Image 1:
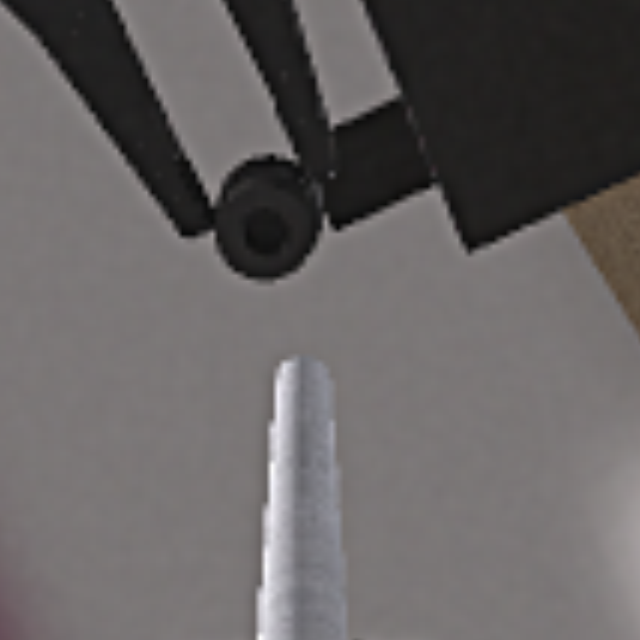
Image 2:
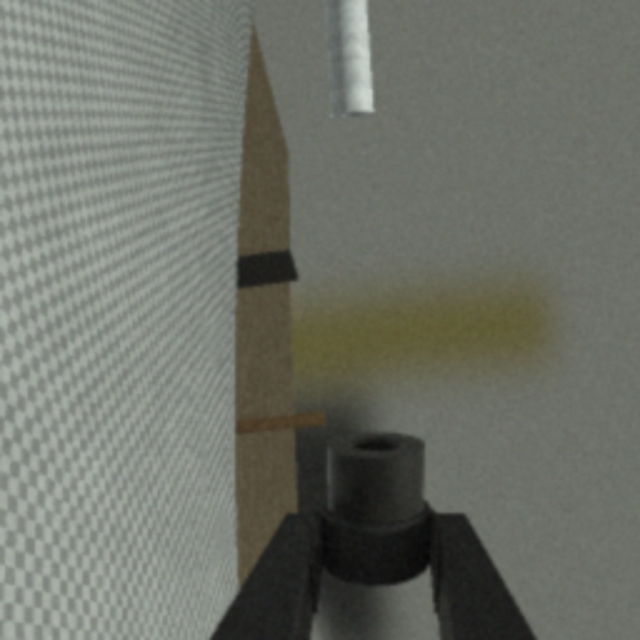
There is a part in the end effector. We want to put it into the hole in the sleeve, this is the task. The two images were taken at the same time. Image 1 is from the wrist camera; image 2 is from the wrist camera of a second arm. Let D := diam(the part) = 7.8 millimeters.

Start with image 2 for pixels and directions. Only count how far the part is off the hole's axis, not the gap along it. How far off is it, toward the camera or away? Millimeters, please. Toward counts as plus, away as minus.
-10.9 mm
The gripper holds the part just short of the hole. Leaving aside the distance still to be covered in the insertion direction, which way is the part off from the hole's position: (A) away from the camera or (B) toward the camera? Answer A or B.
A
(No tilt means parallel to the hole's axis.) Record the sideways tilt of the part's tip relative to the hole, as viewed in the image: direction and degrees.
Right, 4°
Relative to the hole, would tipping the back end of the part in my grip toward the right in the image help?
Yes
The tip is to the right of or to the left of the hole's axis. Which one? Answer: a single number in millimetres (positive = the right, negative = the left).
-4.5
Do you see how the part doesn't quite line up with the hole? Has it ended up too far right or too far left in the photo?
It's ended up too far left.
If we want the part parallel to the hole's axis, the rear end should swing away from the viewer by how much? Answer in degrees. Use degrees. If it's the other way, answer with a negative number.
4
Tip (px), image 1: [303, 381]
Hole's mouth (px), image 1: [264, 234]
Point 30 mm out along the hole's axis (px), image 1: [254, 276]
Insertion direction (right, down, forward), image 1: [0.02, -0.42, 0.91]
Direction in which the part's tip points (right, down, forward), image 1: [-0.01, -0.34, 0.94]
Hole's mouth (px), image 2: [376, 443]
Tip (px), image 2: [352, 114]
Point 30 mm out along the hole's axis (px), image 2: [376, 277]
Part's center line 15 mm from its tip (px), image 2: [347, 41]
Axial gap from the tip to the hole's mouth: 61.7 mm
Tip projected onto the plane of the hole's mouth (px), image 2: [352, 429]
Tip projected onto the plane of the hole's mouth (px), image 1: [314, 274]
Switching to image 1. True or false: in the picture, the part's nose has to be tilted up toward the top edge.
True
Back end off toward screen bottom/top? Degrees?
Toward screen top, 5°
